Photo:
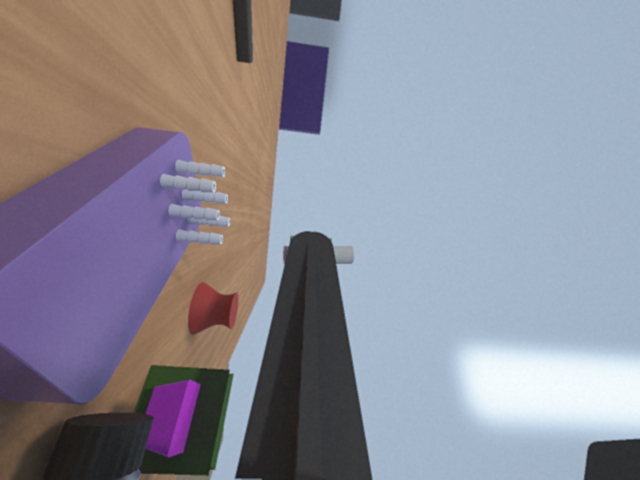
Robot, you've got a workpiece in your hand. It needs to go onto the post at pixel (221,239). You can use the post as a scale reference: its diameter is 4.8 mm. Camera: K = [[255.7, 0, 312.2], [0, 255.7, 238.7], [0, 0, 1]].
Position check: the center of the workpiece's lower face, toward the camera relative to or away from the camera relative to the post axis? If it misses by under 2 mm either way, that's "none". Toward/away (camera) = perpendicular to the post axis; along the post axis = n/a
Away

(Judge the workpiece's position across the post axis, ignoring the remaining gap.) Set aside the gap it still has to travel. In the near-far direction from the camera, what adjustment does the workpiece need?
Move it nearer the camera.

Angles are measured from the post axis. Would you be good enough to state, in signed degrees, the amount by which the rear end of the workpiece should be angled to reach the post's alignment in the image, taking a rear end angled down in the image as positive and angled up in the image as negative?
+5°

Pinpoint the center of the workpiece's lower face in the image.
[283, 255]

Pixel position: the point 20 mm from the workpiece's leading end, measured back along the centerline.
[326, 254]

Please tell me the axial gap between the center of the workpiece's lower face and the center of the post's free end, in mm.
25.0 mm

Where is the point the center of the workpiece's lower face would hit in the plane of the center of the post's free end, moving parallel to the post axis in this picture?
[227, 249]

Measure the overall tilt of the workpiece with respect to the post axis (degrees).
7 degrees
